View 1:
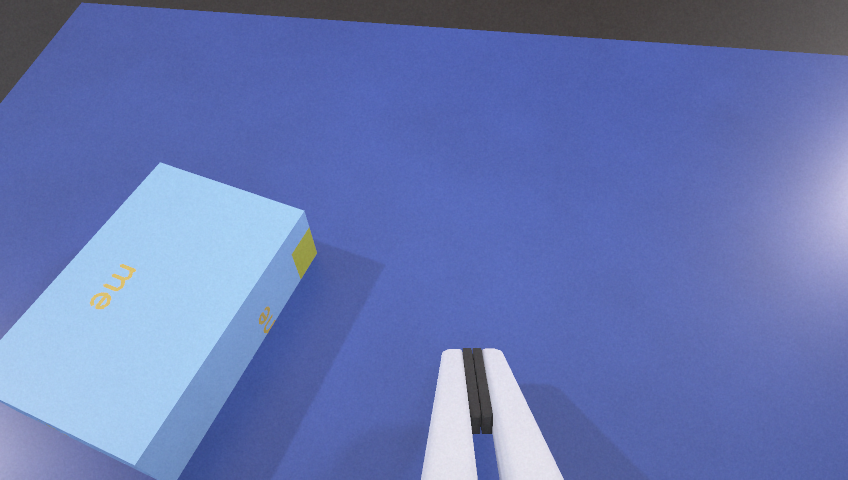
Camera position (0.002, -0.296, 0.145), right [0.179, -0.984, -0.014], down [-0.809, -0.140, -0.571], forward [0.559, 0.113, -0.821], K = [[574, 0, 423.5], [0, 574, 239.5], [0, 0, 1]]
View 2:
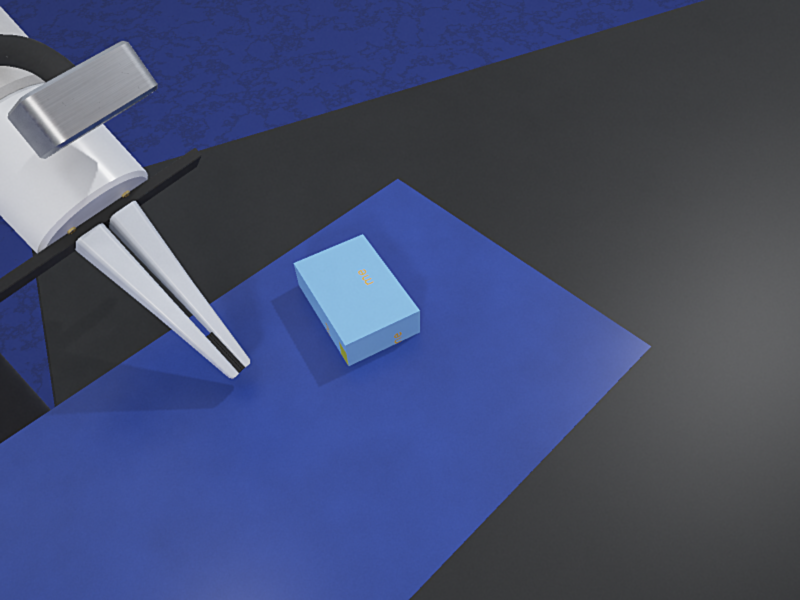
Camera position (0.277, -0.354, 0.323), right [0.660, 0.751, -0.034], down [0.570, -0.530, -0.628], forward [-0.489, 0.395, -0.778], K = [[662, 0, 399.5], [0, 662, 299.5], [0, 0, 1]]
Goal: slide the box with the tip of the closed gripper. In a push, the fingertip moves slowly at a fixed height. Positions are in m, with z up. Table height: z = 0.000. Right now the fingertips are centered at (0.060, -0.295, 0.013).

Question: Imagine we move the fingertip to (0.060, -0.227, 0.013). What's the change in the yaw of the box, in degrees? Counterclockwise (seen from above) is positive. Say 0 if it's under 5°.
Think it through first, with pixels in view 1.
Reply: The push goes from (471, 355) to (211, 313).
In view 1, it goes mostly left.
The center of mass is at (165, 308). Projected to the push's height, it's at (161, 303).
The push's line passes through the center of mass.
Pushing left, through the center of mass, slides it with almost no turn.
Answer: 0

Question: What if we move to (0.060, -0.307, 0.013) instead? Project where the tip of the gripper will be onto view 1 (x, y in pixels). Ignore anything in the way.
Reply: (520, 363)

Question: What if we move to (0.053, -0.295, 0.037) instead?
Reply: (473, 339)

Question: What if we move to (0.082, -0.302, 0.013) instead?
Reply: (508, 280)

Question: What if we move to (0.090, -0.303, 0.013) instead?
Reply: (513, 257)
